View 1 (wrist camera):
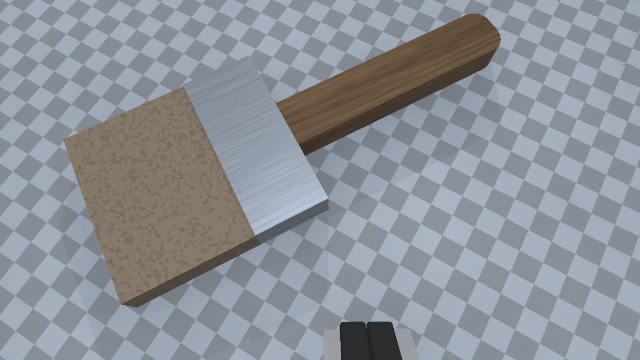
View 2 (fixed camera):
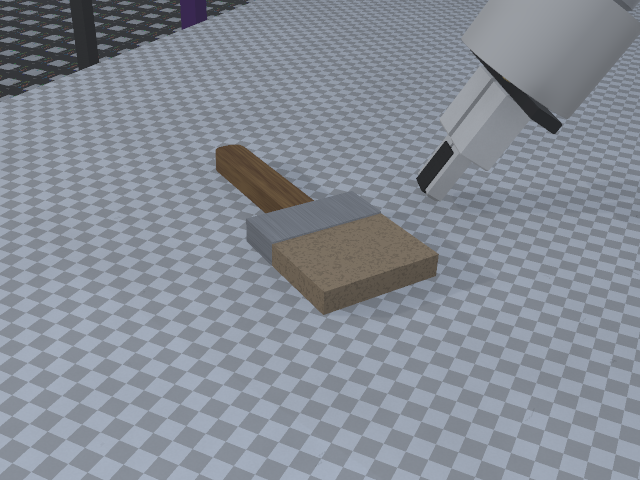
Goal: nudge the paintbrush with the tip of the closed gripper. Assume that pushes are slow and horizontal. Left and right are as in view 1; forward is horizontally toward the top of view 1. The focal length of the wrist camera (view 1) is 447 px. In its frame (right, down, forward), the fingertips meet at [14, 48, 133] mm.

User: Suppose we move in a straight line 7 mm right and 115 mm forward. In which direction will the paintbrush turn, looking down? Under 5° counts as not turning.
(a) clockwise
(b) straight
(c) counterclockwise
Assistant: c

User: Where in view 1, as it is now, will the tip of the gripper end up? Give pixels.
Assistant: [373, 25]

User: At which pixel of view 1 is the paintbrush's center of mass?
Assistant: [262, 143]

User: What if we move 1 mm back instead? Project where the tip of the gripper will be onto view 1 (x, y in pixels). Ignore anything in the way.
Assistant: [366, 344]

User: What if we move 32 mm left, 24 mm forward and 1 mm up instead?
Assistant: [261, 259]
